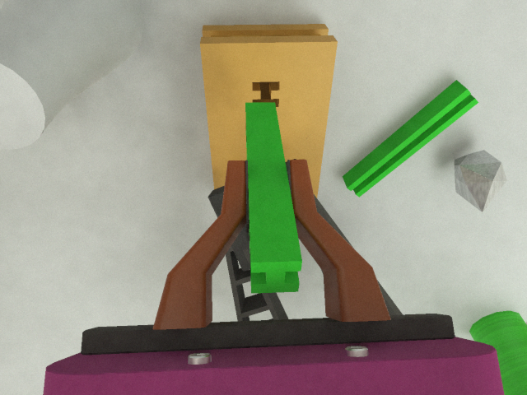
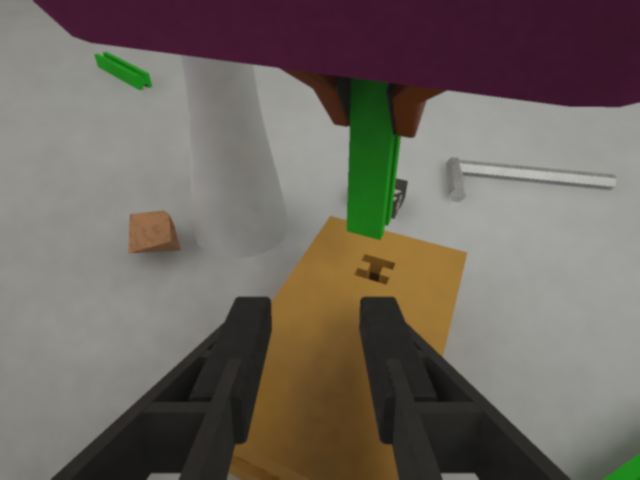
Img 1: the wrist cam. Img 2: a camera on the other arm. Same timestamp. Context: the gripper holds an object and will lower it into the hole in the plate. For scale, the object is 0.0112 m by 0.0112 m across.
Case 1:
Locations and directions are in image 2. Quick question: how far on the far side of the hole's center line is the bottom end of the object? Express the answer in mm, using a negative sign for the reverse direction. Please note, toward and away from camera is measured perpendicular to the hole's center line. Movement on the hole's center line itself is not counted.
0.7
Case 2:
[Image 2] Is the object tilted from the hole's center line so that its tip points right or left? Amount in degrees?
right, 1°
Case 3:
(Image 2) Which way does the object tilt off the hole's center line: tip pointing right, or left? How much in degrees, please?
right, 1°
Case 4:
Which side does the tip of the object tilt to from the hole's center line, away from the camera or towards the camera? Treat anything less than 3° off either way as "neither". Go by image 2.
neither
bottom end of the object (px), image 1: (260, 115)
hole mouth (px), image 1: (265, 94)
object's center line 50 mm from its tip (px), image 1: (268, 199)
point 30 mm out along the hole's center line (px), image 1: (272, 130)
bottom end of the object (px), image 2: (369, 225)
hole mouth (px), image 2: (375, 268)
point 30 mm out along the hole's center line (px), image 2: (384, 197)
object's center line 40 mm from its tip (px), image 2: (378, 102)
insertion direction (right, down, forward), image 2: [-0.01, 0.76, 0.65]
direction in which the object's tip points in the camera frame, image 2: [0.02, 0.76, 0.64]
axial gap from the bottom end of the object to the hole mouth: 18.0 mm
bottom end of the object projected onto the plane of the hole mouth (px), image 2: (364, 266)
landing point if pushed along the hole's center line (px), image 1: (257, 95)
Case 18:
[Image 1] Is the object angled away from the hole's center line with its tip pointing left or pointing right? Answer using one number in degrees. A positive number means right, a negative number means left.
1
